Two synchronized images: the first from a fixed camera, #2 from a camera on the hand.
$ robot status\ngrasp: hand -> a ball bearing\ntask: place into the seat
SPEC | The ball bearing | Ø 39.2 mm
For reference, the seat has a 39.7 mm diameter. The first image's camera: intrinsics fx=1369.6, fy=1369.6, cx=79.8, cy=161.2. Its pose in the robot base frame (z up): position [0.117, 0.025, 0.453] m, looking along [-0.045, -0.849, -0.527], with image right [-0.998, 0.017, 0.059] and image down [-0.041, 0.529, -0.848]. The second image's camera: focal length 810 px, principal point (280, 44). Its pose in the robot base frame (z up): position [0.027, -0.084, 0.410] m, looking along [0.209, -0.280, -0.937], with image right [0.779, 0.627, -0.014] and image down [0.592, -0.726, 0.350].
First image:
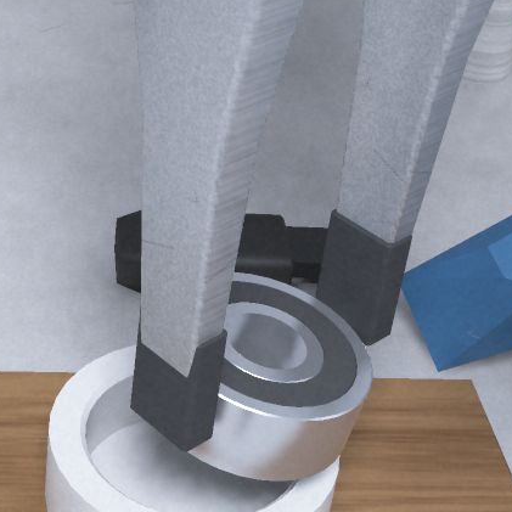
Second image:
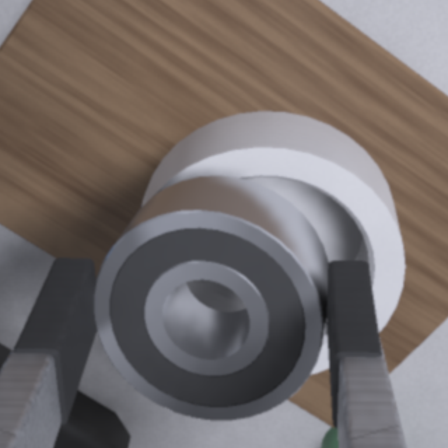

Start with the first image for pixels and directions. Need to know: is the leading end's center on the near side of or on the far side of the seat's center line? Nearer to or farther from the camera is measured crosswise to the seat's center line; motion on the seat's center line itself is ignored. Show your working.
The first image: leading end at (242, 400), seat at (193, 434)
The second image: leading end at (223, 275), seat at (266, 270)
Let g be the gap along the axis, d the offset away from the first image's camera, and s the offset to the right in the first image
s ≈ 7.8 mm
In the first image it looks 7.3 mm out along the axis: 0.74 g + 0.67 d - 0.01 s = 7.3
In the second image it looks -7.7 mm across the axis (right is positive): -0.74 d - 0.67 s = -7.7
Solving: g = 6.9 mm, d = 3.3 mm
Answer: far side

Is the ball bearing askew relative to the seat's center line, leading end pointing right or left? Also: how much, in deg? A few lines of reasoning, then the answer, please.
Leading end at (242, 400)
10 mm back along its center line: (259, 359)
If it were straight, that would be at (249, 357)
The difference has a component of 9.6 px right
At about 5.69 px/mm, that's 9.6 / 5.69 = 1.7 mm
Its back end leans asin(1.7 / 10) = 10° that way, so its leading end points left
Answer: left, 10°
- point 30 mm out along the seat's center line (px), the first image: (211, 303)
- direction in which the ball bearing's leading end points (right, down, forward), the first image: [-0.23, 0.82, 0.52]
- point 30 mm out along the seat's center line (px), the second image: (260, 387)
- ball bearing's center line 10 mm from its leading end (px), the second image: (211, 305)
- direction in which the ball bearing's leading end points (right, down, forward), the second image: [0.14, -0.24, 0.96]
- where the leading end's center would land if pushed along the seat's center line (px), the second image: (226, 253)
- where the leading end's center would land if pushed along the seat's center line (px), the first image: (238, 429)

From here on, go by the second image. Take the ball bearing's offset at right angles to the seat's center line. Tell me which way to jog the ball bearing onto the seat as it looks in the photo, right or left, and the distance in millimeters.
Right, 7.8 millimeters

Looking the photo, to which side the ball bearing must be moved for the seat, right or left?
Right
